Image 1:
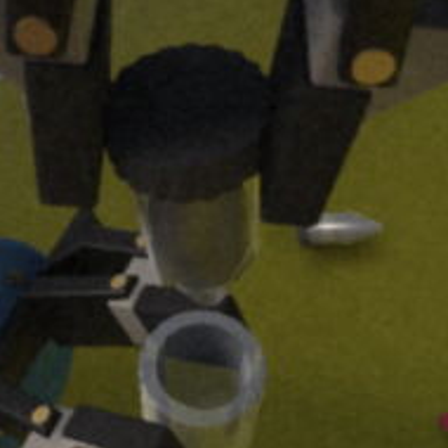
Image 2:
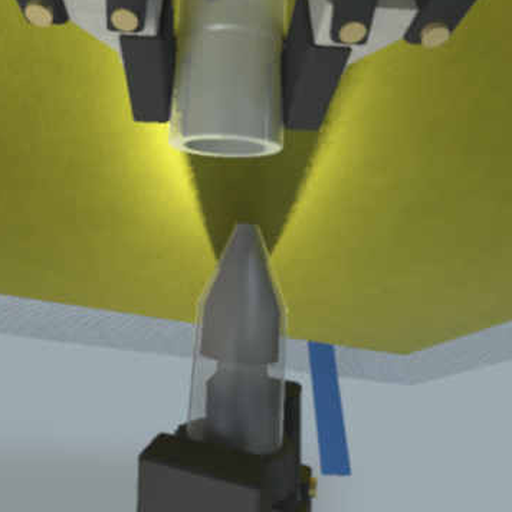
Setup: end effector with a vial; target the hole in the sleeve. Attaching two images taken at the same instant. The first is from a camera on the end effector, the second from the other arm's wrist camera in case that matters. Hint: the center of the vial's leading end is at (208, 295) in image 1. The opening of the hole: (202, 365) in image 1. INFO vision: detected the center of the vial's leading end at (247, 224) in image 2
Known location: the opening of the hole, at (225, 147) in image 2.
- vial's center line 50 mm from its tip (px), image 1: (186, 110)
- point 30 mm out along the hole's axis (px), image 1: (209, 292)
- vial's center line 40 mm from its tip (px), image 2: (235, 413)
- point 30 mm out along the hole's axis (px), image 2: (219, 272)
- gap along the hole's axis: 19 mm
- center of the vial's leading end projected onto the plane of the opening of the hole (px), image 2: (250, 147)
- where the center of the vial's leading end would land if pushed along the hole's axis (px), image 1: (205, 339)
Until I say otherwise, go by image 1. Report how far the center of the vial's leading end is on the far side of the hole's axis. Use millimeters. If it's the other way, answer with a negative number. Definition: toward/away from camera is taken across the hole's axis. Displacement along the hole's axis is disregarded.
6
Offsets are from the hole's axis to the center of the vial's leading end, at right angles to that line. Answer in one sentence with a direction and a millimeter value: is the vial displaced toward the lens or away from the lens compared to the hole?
It is displaced 6 mm away from the lens.
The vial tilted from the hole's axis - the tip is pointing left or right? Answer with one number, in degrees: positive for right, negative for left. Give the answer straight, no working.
6
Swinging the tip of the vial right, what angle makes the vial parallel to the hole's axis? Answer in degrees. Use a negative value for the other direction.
-6
